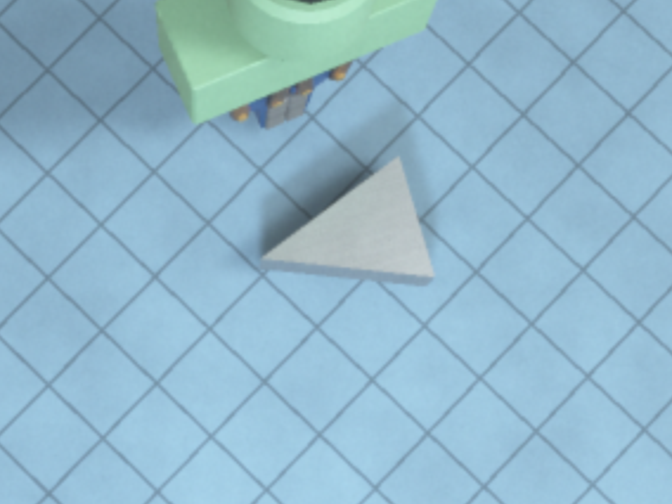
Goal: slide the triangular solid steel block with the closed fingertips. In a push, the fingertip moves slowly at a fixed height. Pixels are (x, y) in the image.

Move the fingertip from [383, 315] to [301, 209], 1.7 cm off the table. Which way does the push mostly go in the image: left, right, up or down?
up

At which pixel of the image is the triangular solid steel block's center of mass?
[362, 236]

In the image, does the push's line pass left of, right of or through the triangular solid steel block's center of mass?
Left of it

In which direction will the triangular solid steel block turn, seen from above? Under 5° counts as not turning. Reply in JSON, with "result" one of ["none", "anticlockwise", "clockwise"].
{"result": "clockwise"}
